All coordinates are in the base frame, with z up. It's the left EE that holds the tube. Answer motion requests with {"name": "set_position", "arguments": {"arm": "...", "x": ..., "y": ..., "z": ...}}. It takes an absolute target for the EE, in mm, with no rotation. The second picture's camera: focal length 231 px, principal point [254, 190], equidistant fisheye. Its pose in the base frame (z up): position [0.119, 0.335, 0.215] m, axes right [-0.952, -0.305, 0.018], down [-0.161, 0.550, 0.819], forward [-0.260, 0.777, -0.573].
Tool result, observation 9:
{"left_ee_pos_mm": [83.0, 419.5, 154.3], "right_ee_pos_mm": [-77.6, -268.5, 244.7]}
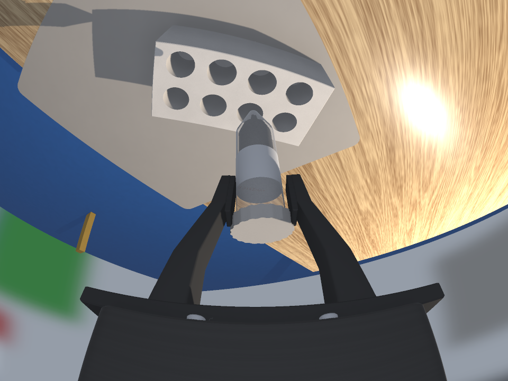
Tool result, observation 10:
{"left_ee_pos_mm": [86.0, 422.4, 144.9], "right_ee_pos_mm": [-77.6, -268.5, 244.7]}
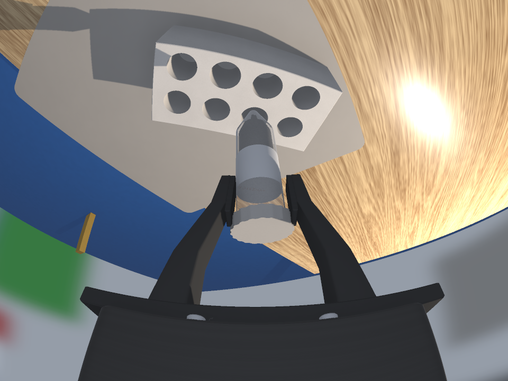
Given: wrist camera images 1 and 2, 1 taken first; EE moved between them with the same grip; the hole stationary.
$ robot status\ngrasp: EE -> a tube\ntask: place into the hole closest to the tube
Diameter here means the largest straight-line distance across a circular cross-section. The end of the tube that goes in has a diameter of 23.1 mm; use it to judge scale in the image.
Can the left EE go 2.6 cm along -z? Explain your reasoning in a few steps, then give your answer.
Now at [86.0, 422.4, 144.9]
Move by [0.0, 0.0, -26.0]
x: 86.0 + 0.0 = 86.0
y: 422.4 + 0.0 = 422.4
z: 144.9 - 26.0 = 118.9
=> {"name": "set_position", "arguments": {"arm": "left", "x": 86.0, "y": 422.4, "z": 118.9}}
